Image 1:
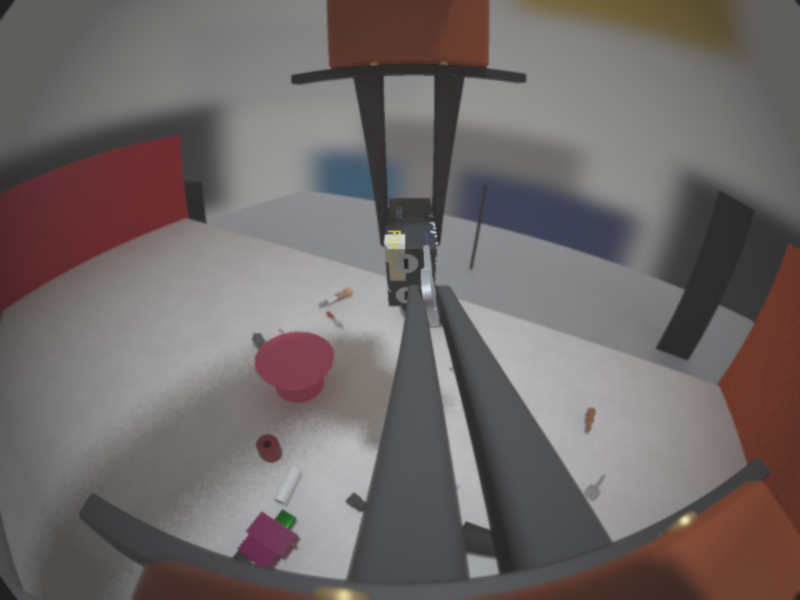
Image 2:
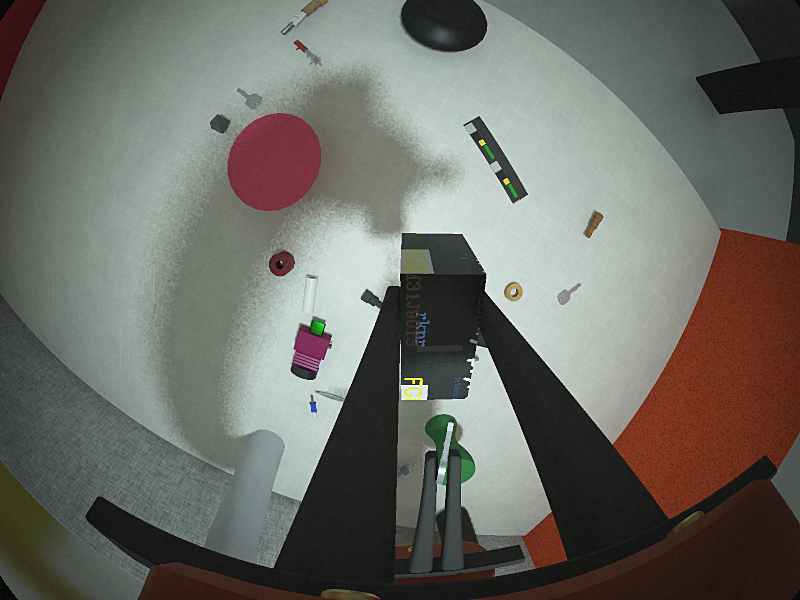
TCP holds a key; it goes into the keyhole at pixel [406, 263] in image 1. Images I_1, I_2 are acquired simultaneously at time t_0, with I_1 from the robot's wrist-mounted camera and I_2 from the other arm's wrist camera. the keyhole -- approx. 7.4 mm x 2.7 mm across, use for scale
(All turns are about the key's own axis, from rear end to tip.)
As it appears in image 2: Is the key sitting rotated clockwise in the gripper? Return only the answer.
Yes
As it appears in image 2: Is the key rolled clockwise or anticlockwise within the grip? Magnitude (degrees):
Clockwise, 15 degrees
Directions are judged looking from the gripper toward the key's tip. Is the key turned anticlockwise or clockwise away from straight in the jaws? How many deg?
Anticlockwise, 15 degrees
